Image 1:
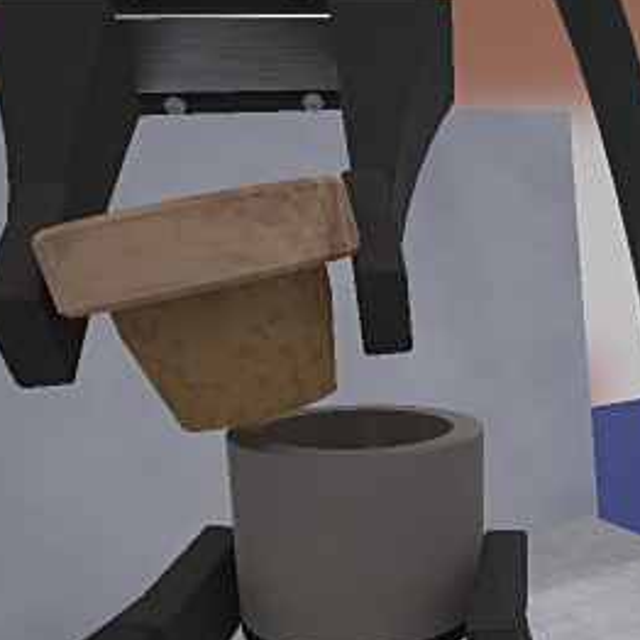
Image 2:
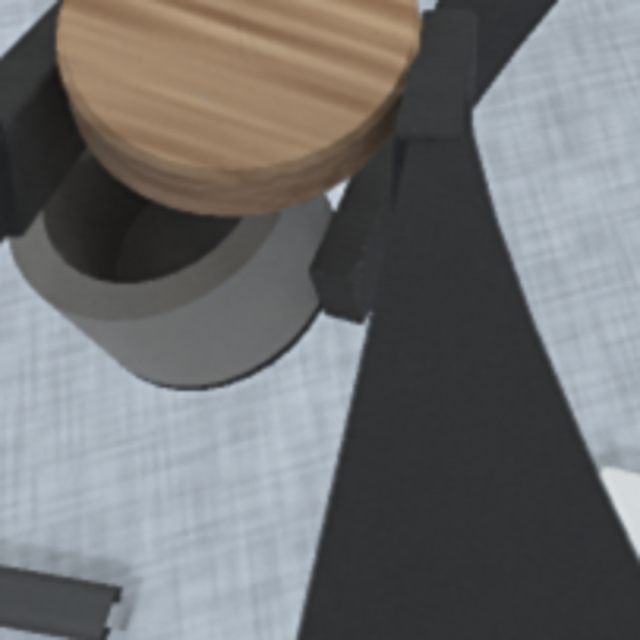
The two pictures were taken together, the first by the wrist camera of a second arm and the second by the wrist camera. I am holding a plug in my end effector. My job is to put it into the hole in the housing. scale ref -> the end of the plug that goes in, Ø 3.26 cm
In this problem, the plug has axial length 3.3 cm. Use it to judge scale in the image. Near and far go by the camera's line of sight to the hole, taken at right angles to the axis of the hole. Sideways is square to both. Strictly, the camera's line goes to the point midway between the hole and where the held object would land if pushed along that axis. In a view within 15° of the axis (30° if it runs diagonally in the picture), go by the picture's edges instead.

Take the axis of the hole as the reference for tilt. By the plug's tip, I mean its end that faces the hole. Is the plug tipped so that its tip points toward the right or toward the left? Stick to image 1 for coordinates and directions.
Its tip points toward the right.
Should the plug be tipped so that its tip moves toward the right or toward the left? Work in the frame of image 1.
Its tip should move toward the left.
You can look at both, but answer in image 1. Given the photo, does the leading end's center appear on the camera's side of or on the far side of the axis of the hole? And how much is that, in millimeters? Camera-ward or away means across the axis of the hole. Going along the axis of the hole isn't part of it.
camera's side, 4.1 mm
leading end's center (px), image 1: (261, 406)
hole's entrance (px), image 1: (359, 427)
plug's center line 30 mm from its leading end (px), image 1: (200, 222)
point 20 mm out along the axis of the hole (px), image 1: (354, 313)
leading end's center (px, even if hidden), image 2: (250, 131)
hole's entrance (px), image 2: (153, 176)
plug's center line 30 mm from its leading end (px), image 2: (246, 25)
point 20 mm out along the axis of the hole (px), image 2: (107, 114)
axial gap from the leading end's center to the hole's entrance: 5.1 mm
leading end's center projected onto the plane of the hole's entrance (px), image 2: (259, 146)
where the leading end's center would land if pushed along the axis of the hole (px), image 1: (263, 436)
